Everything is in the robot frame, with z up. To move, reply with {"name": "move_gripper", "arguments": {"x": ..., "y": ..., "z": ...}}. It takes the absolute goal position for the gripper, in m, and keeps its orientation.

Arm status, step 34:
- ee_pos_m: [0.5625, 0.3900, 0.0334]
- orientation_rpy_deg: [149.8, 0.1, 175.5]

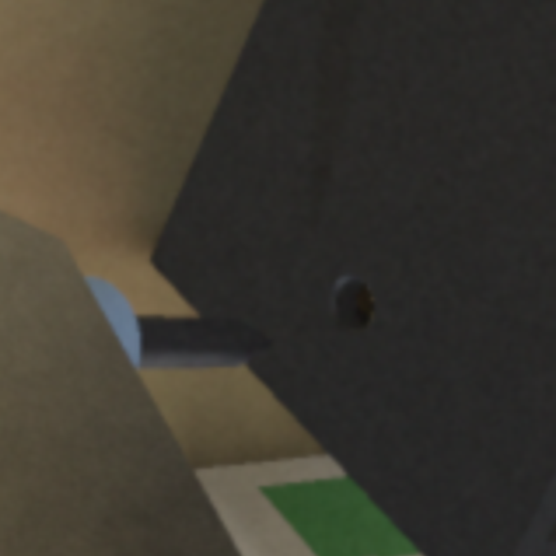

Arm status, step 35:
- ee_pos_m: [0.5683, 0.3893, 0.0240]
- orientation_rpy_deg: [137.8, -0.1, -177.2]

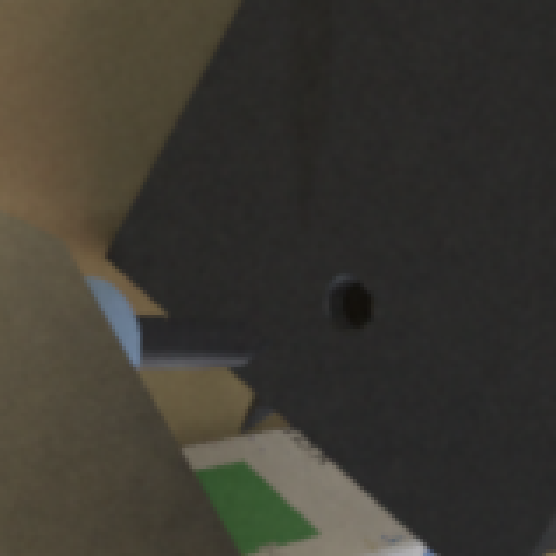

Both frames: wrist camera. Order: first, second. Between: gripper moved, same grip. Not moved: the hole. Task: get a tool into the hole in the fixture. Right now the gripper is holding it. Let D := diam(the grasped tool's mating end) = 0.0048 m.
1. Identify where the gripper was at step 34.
[0.5625, 0.3900, 0.0334]
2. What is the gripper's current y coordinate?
0.3893
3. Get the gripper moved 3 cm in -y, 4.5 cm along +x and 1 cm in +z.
{"name": "move_gripper", "arguments": {"x": 0.6133, "y": 0.3593, "z": 0.0340}}
